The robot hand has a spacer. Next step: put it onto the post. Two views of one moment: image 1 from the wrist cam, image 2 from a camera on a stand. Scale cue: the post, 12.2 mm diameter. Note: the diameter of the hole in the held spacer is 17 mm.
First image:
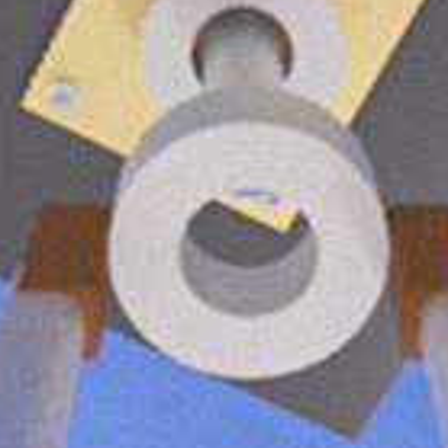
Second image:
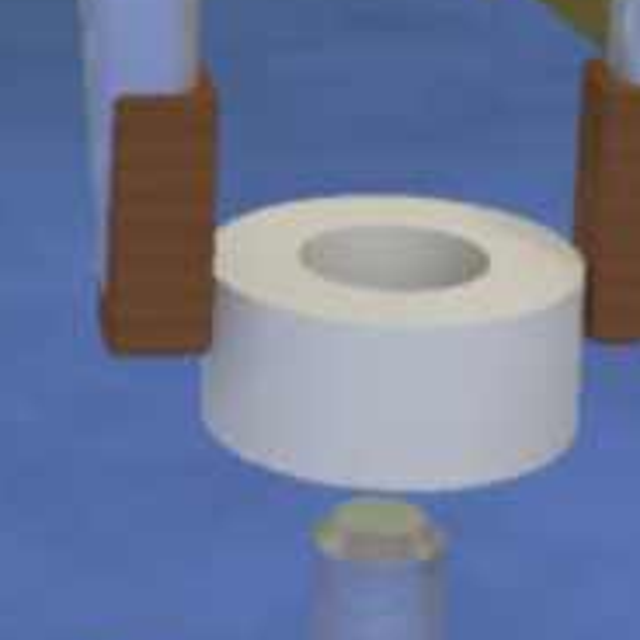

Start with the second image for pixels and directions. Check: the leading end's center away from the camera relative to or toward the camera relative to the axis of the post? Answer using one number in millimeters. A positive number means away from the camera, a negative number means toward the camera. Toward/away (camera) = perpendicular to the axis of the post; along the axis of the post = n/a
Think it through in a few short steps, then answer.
The second image: leading end at (388, 417), post at (380, 516)
The first image: leading end at (247, 207), post at (247, 162)
Let g be the gap along the axis, d the offset away from the second image's camera, and s the offset to the right in the second image
s ≈ 0.3 mm
In the second image it looks 8.7 mm out along the axis: 0.91 g + 0.41 d = 8.7
In the first image it looks 5.8 mm out along the axis: 0.35 g - 0.9 d + 0.24 s = 5.8
Solving: g = 10.6 mm, d = -2.3 mm
Answer: -2.3

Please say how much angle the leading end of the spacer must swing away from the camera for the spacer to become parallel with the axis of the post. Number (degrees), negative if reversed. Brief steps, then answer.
Leading end at (388, 417)
10 mm back along its center line: (392, 311)
If it were straight, that would be at (392, 312)
The difference has a component of 0.2 px away from the camera
At about 4.07 px/mm, that's 0.2 / 4.07 = 0.0 mm
Its back end leans asin(0.0 / 10) = 0° that way
Answer: 0

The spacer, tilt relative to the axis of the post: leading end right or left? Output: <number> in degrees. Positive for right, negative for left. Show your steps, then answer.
Leading end at (388, 417)
10 mm back along its center line: (392, 311)
If it were straight, that would be at (392, 312)
The difference has a component of 0.7 px left
At about 11.34 px/mm, that's 0.7 / 11.34 = 0.1 mm
Its back end leans asin(0.1 / 10) = 1° that way, so its leading end points right
Answer: +1

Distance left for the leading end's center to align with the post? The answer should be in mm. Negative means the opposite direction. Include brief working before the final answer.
Leading end at (388, 417), post at (380, 516)
Gap along the axis ≈ 10.6 mm
Pushed straight on, it lands at (383, 526)
Its miss has a component of 3.7 px right
Scale that way ≈ 11.11 px/mm
Offset = 3.7 / 11.11 = 0.3 mm
Answer: +0.3
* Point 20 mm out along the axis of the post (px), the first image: (249, 220)
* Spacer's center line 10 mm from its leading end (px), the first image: (248, 237)
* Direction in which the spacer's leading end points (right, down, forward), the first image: [0.00, -0.37, 0.93]
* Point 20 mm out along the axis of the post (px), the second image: (389, 309)
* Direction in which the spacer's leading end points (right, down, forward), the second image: [-0.02, 0.97, 0.26]
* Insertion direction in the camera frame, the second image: [-0.02, 0.97, 0.26]
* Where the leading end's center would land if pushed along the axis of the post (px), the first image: (246, 177)
